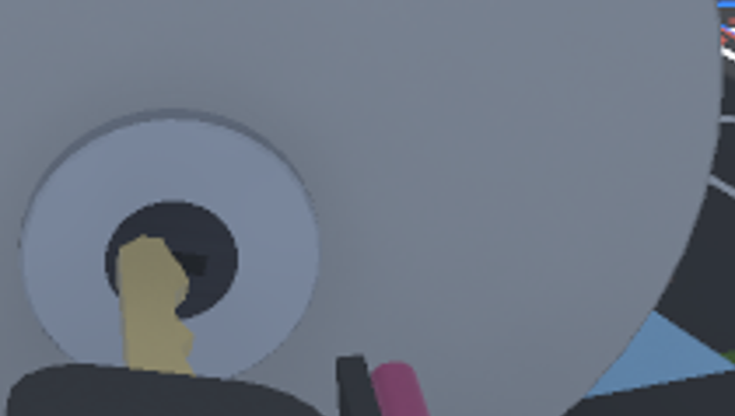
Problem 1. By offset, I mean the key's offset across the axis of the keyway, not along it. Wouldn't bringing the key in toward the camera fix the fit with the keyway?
No

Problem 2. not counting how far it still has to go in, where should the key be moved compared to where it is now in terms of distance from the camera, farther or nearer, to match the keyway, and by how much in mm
farther, 2 mm

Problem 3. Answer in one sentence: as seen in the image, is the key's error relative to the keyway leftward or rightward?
Its error is leftward.

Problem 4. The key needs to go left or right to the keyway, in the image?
Right

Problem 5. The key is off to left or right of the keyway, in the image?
Left
